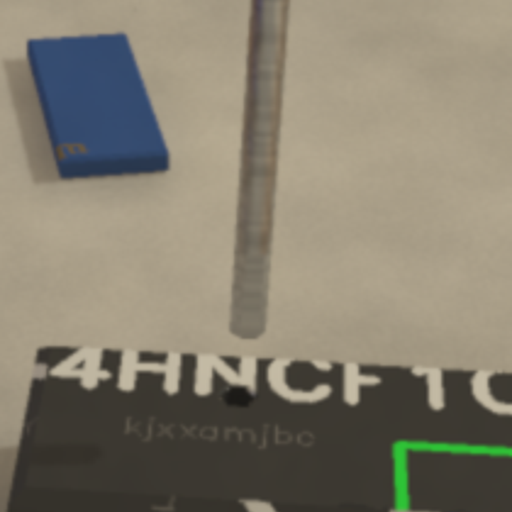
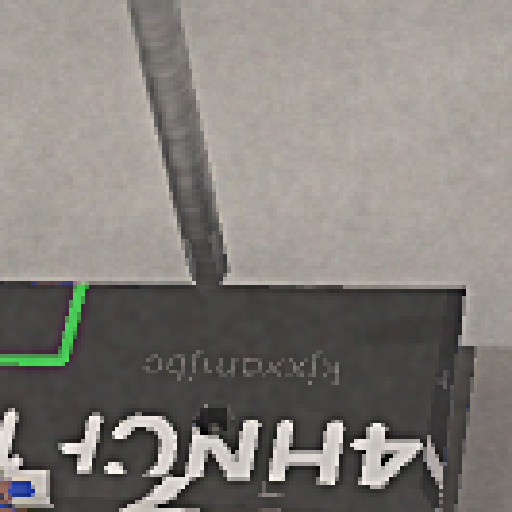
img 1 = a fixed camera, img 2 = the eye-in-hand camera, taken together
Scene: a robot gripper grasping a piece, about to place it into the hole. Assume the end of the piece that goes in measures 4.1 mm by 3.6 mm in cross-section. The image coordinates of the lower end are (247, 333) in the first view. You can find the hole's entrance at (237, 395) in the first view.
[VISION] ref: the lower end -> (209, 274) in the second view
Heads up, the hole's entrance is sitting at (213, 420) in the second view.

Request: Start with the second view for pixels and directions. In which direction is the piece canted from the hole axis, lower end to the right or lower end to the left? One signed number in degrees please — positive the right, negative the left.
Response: 3
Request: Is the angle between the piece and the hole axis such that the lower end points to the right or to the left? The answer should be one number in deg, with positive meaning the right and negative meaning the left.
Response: 3
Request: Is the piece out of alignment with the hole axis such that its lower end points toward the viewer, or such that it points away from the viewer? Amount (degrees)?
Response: away, 13°
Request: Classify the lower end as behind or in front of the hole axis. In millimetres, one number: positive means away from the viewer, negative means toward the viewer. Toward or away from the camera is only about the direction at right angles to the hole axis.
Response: 7
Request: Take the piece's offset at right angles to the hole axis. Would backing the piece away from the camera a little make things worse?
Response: Yes
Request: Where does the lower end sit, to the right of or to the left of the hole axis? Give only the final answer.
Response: right
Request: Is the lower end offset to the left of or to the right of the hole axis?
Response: right
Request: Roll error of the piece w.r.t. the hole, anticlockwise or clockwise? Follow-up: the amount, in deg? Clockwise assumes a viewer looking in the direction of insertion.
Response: anticlockwise, 9°
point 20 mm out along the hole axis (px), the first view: (247, 254)
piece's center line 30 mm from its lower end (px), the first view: (265, 70)
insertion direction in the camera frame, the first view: [0.00, 0.79, 0.61]
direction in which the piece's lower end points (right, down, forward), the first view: [-0.03, 0.91, 0.42]
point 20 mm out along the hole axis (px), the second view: (199, 292)
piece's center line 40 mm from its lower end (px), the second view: (155, 16)
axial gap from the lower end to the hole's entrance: 14 mm
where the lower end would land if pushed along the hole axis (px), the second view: (219, 366)
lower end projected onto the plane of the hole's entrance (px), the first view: (240, 434)
